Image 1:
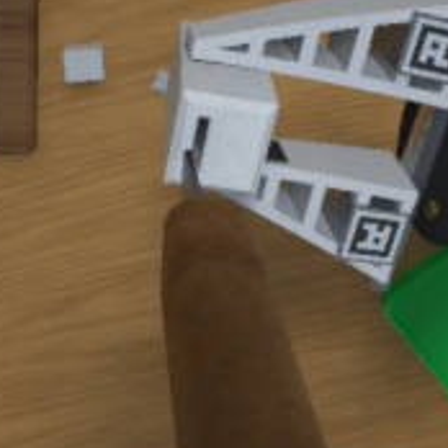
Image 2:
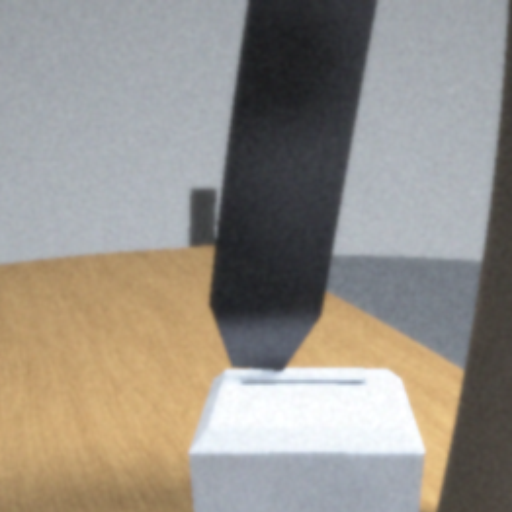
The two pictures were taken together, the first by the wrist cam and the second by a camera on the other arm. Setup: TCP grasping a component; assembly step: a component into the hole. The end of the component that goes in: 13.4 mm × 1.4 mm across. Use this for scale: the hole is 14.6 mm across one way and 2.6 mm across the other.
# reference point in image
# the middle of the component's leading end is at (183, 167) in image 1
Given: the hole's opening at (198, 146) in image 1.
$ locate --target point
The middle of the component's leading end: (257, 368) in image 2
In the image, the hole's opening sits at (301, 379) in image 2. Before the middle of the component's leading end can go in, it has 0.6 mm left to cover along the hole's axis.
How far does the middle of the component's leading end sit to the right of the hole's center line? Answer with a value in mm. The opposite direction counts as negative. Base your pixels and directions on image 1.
-3.5
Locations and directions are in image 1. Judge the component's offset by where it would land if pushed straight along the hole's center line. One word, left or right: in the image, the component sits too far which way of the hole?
left
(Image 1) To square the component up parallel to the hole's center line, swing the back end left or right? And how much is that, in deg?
Left, 3°
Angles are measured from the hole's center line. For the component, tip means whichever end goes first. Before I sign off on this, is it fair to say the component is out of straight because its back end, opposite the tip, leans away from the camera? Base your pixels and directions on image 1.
No
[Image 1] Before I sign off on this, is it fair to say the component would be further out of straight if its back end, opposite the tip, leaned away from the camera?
No
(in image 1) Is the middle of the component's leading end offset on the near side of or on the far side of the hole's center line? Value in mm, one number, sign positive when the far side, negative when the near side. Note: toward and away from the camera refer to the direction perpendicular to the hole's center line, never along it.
4.8
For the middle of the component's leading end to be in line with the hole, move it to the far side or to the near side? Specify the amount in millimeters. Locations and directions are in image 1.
Near side, 4.8 mm
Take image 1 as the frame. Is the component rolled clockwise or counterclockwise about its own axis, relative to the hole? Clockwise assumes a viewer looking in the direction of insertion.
Counterclockwise
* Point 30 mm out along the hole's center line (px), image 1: (202, 207)
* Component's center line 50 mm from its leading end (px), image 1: (200, 247)
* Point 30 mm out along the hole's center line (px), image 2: (301, 127)
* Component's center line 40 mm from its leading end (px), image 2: (305, 40)
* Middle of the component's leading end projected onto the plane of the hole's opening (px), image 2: (257, 373)
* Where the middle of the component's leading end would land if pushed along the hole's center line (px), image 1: (183, 166)
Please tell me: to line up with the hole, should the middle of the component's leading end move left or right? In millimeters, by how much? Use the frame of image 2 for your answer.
Right, 5.3 mm
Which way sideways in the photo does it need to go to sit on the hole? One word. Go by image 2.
right
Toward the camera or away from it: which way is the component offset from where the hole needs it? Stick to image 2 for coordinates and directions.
Away
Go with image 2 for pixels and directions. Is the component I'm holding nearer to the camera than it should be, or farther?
It's farther than it should be.
